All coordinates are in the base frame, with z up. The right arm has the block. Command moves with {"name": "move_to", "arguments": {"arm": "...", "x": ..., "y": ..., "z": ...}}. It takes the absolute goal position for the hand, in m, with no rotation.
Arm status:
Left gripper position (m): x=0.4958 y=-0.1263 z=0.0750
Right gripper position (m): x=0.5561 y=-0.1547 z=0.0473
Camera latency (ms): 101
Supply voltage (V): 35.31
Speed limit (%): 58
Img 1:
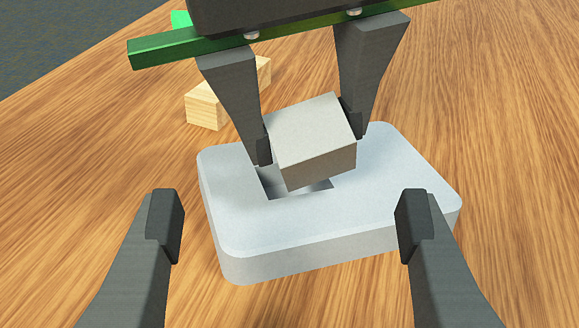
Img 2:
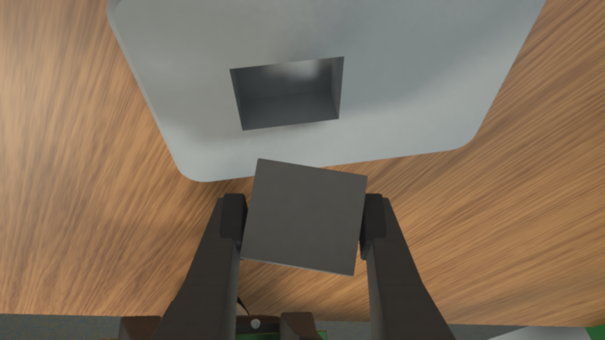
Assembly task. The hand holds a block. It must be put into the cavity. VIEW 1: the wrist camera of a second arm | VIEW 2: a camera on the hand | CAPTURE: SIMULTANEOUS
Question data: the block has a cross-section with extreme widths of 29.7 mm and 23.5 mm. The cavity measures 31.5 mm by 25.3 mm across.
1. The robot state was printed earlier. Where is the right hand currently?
x=0.5561 y=-0.1547 z=0.0473

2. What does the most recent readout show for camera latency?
101 ms

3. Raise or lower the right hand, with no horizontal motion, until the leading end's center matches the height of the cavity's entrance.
{"name": "move_to", "arguments": {"arm": "right", "x": 0.5561, "y": -0.1547, "z": 0.0274}}
